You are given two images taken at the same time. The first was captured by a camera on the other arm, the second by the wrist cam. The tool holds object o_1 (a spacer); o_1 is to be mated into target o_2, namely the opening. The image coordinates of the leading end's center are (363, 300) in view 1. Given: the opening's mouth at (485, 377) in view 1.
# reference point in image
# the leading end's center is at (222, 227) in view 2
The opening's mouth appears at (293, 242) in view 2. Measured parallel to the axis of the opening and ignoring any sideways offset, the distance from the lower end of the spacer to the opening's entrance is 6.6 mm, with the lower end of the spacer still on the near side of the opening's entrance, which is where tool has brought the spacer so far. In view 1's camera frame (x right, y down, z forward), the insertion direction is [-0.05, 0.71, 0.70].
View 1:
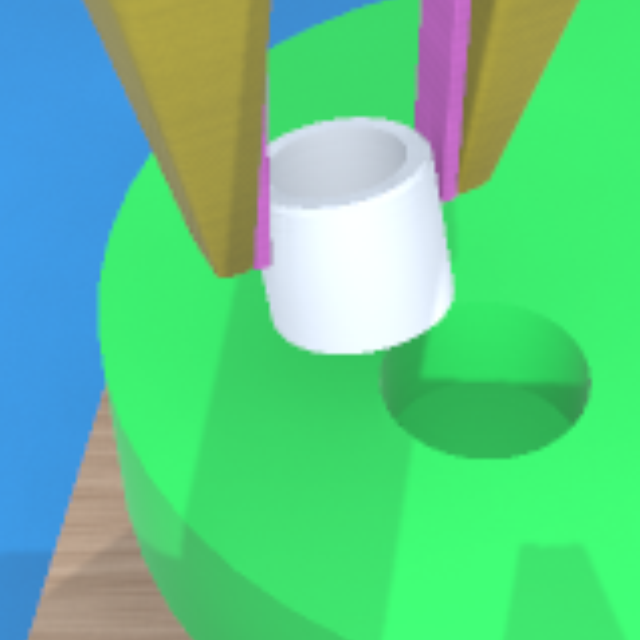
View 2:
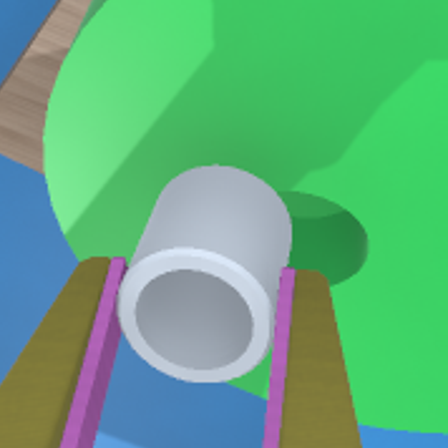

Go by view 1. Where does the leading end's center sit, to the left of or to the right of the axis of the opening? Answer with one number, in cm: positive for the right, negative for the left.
-1.35
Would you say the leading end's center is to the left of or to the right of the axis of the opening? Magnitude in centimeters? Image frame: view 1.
Left, 1.35 cm
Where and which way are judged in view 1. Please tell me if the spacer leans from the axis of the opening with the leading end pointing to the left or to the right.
Right
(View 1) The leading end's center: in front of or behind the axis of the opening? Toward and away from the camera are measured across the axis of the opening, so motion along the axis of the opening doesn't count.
Behind
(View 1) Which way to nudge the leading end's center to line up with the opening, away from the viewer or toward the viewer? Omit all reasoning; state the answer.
Toward
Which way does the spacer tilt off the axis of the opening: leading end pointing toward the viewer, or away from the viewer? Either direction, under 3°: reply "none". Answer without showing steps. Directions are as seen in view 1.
Toward
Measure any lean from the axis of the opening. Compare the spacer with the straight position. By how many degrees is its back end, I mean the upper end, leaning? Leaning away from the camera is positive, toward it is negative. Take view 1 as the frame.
+12°
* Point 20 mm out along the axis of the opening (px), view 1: (490, 247)
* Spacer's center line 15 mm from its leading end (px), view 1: (340, 182)
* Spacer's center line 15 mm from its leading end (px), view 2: (198, 305)
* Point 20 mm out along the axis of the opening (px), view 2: (279, 371)
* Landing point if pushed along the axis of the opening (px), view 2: (229, 189)
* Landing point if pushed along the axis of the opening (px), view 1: (364, 341)
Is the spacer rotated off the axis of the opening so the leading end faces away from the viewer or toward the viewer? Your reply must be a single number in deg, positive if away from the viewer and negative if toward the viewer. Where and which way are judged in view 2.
14
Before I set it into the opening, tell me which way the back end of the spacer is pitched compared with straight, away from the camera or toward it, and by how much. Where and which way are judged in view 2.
Toward the camera by 14°
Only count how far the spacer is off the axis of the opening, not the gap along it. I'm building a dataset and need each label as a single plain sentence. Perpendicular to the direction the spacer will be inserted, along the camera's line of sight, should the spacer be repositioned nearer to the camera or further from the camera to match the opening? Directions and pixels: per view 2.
It should be repositioned further from the camera.
